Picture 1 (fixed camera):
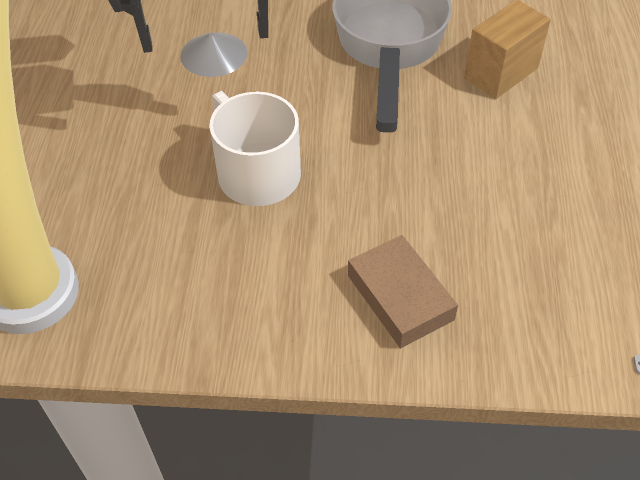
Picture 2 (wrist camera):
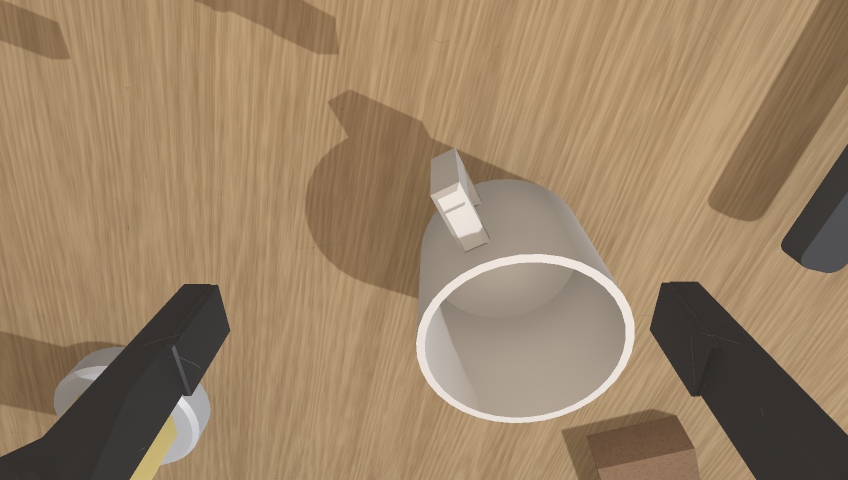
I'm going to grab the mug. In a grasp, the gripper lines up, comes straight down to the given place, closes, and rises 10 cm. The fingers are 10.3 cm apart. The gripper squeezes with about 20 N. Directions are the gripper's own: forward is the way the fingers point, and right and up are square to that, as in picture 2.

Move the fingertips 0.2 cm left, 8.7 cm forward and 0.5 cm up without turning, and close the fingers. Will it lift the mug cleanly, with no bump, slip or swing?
No.

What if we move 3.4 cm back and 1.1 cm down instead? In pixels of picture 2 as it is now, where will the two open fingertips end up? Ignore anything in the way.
(169, 459) and (715, 462)

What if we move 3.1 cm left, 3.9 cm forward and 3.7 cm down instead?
(203, 326) and (495, 326)

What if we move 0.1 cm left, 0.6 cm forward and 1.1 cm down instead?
(241, 328) and (632, 327)

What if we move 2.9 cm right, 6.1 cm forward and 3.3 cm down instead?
(380, 282) and (648, 281)

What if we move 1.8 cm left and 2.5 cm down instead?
(179, 382) and (565, 383)

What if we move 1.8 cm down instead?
(240, 364) and (639, 364)

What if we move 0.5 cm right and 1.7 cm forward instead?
(266, 270) and (646, 268)

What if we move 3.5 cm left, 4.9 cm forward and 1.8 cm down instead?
(192, 267) and (484, 265)
